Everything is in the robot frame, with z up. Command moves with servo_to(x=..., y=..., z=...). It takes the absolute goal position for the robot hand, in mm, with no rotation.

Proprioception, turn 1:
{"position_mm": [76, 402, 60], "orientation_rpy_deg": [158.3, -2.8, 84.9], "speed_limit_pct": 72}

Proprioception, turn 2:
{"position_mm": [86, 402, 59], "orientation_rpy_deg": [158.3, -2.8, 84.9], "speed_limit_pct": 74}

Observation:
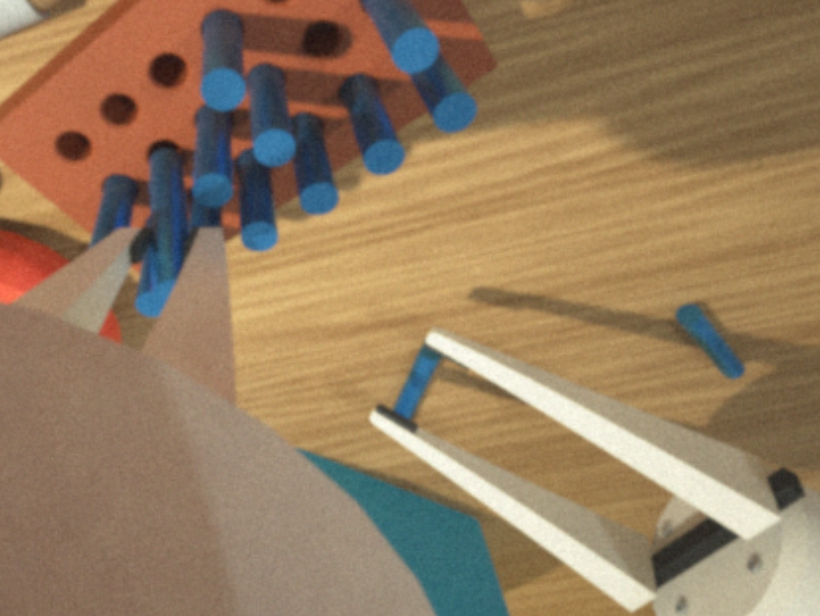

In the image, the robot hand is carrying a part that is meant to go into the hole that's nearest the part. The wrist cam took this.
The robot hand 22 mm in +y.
servo_to(x=86, y=424, z=59)
